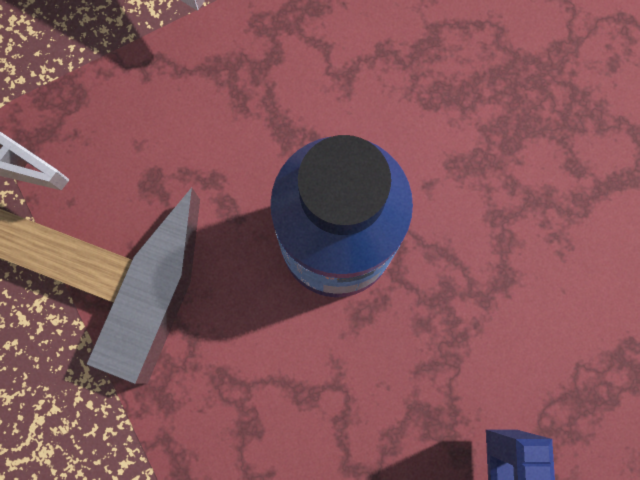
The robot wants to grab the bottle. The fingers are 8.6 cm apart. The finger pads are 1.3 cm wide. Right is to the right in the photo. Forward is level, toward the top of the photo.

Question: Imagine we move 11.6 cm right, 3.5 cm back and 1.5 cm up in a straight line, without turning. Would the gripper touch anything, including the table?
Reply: Yes.
